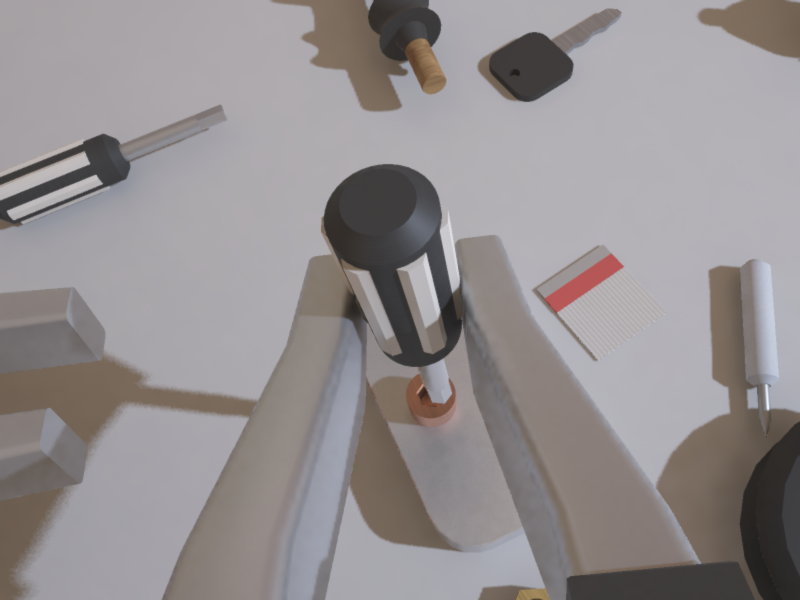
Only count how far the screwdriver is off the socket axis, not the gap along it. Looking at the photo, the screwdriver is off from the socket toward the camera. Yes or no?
Yes
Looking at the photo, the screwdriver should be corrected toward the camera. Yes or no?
No
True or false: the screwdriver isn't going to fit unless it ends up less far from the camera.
False
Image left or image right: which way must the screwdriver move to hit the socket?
Image left
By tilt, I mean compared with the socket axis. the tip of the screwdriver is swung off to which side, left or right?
right
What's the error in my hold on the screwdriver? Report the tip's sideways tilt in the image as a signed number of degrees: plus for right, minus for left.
3°
